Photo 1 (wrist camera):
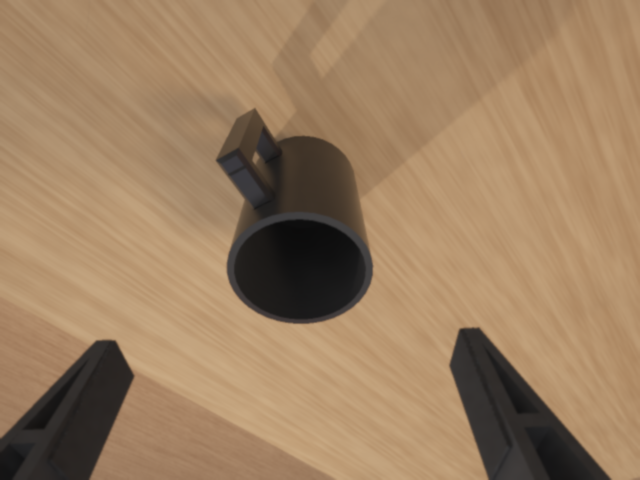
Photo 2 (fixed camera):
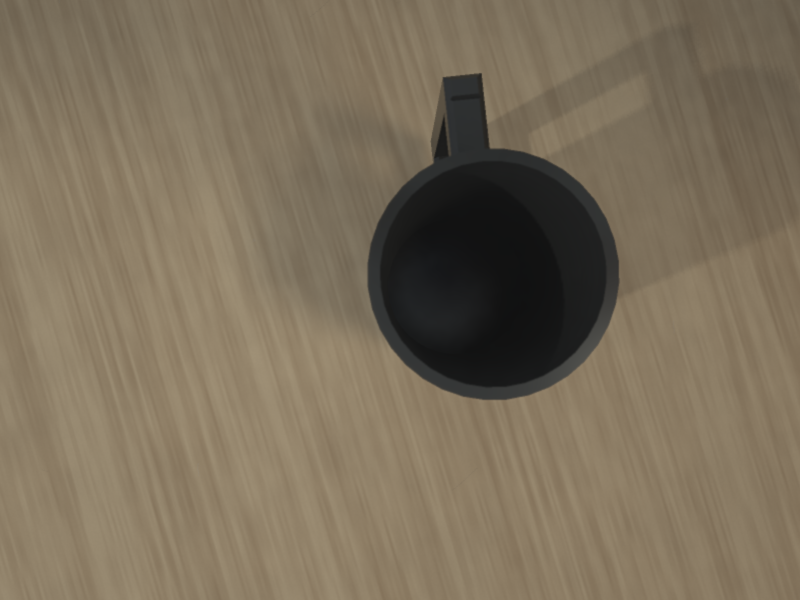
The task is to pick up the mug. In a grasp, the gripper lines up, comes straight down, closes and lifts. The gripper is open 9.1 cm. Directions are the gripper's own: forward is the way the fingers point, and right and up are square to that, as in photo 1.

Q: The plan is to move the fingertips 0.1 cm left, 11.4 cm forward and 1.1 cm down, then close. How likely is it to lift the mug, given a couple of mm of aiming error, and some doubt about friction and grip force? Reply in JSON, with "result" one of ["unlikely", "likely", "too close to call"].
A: {"result": "too close to call"}

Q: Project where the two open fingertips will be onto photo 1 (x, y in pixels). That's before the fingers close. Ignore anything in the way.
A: (215, 194) and (383, 188)

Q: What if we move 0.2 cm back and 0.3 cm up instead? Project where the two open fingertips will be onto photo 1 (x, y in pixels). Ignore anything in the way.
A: (119, 357) and (457, 346)

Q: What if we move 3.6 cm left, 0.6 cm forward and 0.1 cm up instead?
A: (8, 343) and (322, 333)

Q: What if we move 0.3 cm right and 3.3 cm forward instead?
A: (172, 278) and (432, 269)

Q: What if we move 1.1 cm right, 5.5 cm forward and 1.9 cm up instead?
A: (199, 199) and (446, 190)
